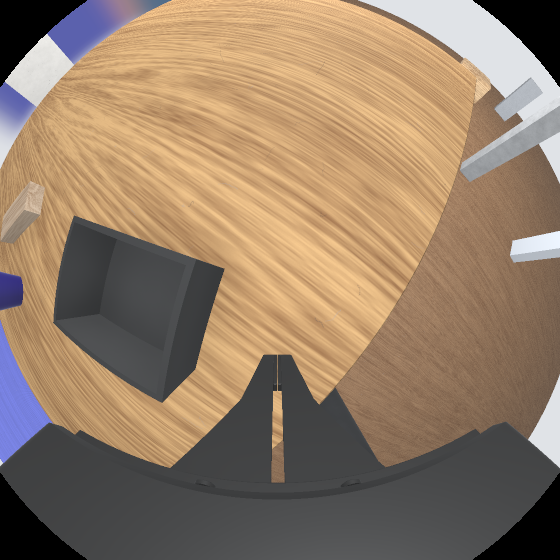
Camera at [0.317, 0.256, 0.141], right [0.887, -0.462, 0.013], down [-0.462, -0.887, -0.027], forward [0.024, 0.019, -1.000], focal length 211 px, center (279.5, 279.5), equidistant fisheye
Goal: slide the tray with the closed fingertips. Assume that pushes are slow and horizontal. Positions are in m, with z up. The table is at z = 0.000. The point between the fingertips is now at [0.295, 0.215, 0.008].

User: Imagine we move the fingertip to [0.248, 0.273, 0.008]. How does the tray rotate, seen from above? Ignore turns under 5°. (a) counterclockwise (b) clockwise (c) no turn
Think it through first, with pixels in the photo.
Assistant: The push goes from [277, 357] to [176, 310].
In the photo, it goes mostly left.
The center of mass is at [132, 297]. Projected to the push's height, it's at [142, 296].
The push's line passes through the center of mass.
Pushing left, through the center of mass, slides it with almost no turn.
Answer: c

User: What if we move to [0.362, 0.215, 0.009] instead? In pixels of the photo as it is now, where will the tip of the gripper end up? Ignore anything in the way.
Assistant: [365, 309]

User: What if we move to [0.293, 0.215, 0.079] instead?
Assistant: [271, 423]
